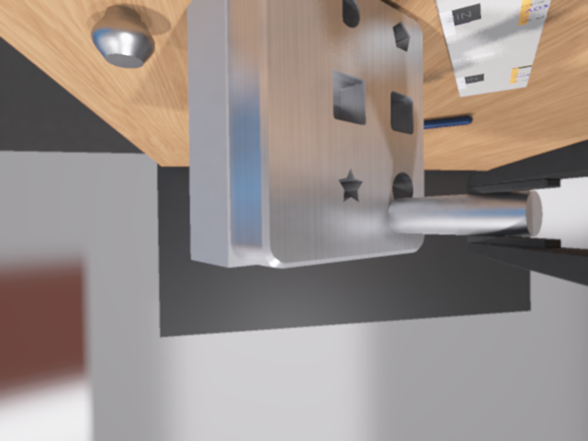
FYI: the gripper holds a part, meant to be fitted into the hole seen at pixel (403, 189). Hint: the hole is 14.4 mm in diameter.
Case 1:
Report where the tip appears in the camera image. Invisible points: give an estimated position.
[398, 215]

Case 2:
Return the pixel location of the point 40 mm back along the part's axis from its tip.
[506, 214]

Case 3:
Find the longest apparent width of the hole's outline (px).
35 px

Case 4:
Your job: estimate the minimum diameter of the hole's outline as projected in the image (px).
21 px

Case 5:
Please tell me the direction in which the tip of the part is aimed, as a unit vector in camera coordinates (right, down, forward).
[-0.62, 0.00, 0.78]

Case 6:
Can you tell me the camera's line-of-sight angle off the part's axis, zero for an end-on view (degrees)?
55°

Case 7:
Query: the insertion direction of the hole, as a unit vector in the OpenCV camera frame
[-0.62, 0.00, 0.78]

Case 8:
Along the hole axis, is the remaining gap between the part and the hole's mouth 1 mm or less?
yes

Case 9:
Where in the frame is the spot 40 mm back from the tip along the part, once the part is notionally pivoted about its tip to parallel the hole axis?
[506, 214]

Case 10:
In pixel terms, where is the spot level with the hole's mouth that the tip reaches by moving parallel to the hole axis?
[398, 215]

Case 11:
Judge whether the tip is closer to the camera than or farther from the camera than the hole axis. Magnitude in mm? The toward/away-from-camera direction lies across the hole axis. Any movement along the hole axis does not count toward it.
closer, 3.9 mm

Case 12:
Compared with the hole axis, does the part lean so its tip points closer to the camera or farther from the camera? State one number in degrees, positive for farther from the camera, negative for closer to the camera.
0

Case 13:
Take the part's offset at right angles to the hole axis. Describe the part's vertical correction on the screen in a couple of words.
Move it up

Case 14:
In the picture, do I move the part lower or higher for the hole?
Move it higher in the picture.

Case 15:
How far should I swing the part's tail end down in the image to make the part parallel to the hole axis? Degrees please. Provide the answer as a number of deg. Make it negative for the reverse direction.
0

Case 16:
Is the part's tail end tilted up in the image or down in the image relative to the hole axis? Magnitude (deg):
0°
